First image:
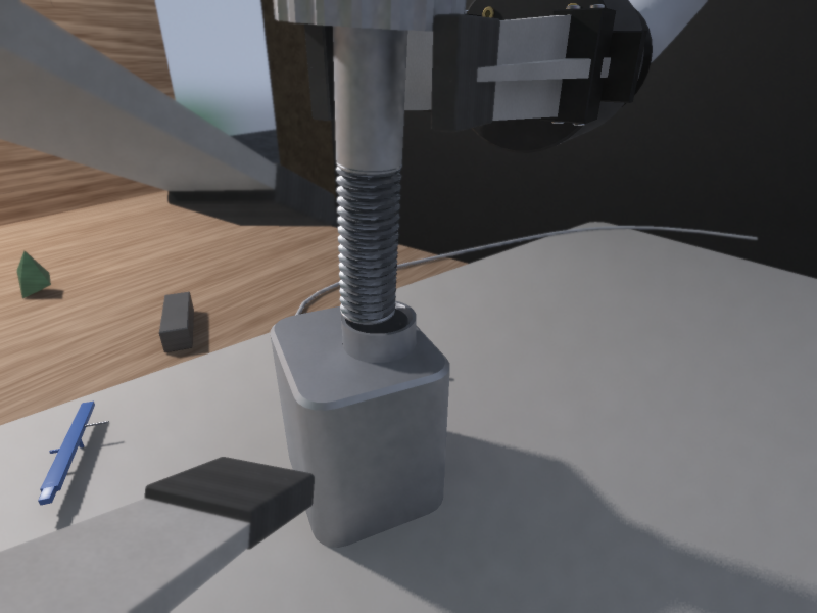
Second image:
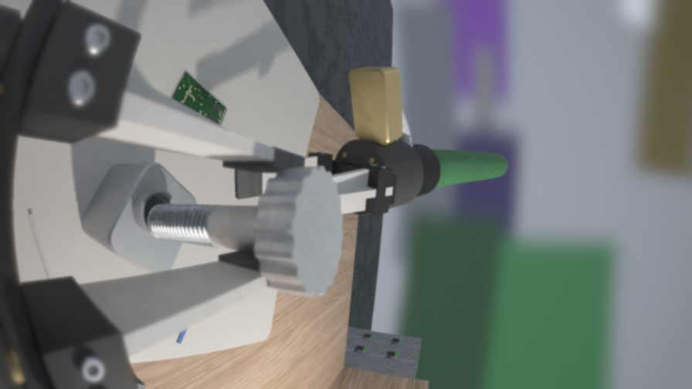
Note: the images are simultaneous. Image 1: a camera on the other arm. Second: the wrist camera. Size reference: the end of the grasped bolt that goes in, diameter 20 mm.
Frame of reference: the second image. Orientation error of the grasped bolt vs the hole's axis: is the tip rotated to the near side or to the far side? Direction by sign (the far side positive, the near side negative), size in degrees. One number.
-1
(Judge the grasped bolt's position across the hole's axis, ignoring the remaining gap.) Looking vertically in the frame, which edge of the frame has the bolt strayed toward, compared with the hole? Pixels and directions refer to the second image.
The bottom edge
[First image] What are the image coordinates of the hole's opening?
(378, 316)
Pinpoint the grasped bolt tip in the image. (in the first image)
(367, 310)
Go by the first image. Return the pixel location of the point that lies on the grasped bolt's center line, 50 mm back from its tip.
(369, 168)
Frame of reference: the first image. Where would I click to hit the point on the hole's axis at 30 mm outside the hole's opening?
(376, 234)
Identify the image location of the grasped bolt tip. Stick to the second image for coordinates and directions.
(160, 221)
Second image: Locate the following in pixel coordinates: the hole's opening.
(159, 212)
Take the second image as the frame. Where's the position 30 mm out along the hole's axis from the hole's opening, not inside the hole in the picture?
(190, 219)
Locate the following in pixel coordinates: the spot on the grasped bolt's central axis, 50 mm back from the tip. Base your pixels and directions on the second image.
(219, 226)
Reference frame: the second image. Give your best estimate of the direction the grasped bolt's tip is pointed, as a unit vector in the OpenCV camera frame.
[-0.96, 0.02, 0.29]
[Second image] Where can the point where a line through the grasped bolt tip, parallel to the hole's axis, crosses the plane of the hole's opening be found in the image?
(159, 220)
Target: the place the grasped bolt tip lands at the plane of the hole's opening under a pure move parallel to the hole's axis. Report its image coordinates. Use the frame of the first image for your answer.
(367, 312)
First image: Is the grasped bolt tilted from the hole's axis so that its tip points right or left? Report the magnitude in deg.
left, 3 deg
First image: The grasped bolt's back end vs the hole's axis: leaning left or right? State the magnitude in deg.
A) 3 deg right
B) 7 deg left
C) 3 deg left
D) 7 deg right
A
